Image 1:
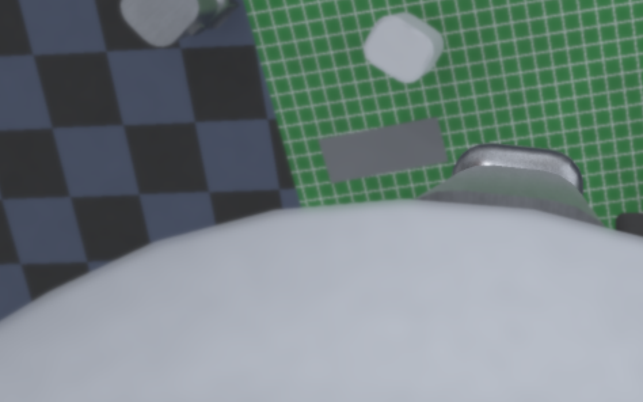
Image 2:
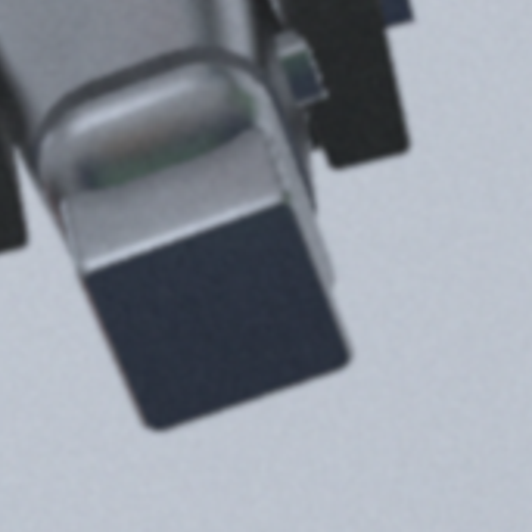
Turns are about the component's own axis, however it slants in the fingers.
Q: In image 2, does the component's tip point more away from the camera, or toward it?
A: Toward
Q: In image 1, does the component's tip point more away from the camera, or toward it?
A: Away
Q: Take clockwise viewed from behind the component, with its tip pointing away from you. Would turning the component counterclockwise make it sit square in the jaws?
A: Yes
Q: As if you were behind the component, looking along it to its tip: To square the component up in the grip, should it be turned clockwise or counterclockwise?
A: Counterclockwise
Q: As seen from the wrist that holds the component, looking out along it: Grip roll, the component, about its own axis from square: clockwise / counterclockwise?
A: Clockwise
